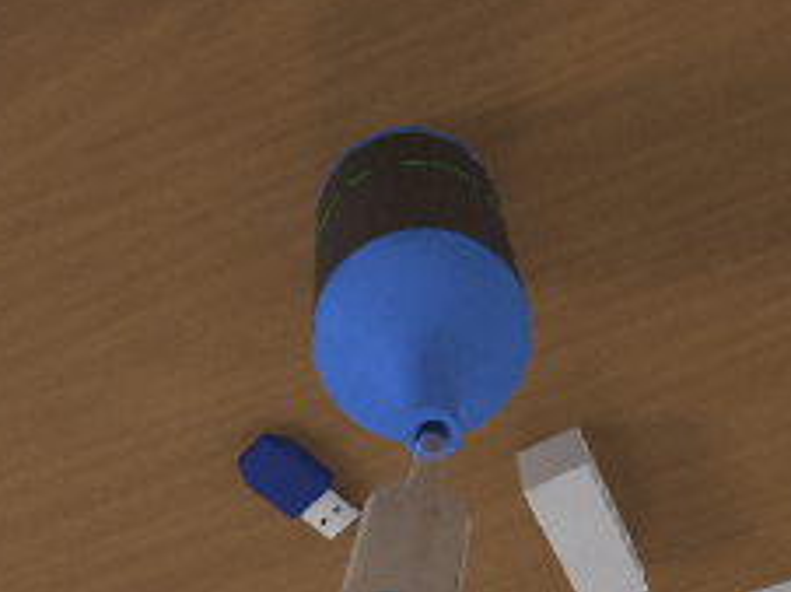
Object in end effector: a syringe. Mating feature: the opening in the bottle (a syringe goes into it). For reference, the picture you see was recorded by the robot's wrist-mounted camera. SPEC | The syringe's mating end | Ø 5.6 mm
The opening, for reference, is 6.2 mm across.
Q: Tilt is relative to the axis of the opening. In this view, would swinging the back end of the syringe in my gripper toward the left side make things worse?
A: Yes
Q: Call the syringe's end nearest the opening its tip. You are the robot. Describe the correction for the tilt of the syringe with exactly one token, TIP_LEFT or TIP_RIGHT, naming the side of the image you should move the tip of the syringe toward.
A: TIP_LEFT
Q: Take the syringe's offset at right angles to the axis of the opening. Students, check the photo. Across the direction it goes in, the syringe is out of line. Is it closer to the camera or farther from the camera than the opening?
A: Closer
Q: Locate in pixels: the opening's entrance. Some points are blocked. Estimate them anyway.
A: (432, 435)
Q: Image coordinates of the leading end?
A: (432, 444)
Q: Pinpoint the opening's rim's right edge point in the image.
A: (450, 433)
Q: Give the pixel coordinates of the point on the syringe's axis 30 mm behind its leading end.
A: (409, 555)
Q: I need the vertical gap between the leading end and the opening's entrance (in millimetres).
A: 11.8 mm
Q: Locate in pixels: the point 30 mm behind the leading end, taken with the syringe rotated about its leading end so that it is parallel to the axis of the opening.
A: (445, 555)
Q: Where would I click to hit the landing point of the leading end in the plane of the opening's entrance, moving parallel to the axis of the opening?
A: (428, 407)
